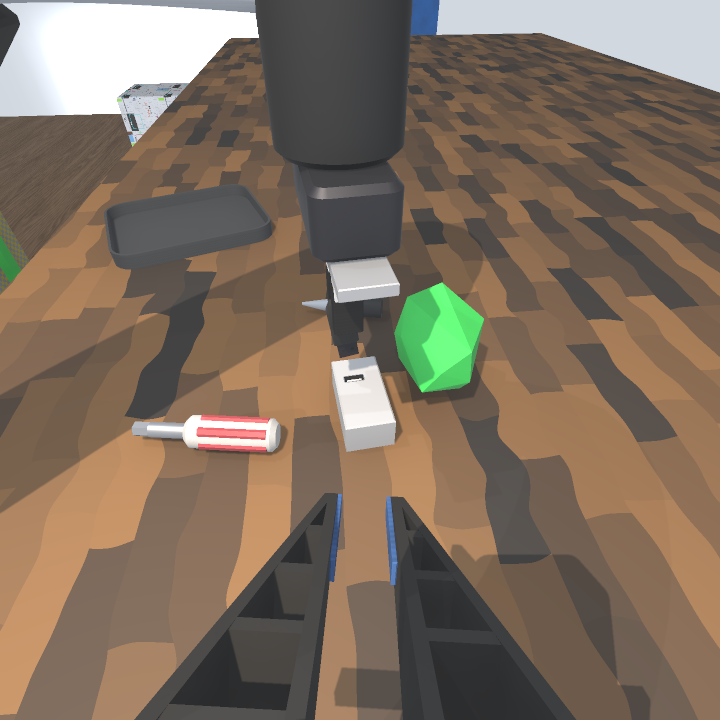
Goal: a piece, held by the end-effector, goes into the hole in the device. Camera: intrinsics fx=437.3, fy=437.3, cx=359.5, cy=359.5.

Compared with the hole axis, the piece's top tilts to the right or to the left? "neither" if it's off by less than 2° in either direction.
Left
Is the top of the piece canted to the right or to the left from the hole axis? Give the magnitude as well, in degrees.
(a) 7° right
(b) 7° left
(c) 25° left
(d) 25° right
b
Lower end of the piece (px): (348, 353)
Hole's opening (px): (354, 378)
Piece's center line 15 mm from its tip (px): (345, 336)
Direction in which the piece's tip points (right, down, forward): [0.13, 0.68, 0.72]
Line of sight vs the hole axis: 45°
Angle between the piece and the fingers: 8°
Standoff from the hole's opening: 21.6 mm
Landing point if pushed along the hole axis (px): (349, 378)
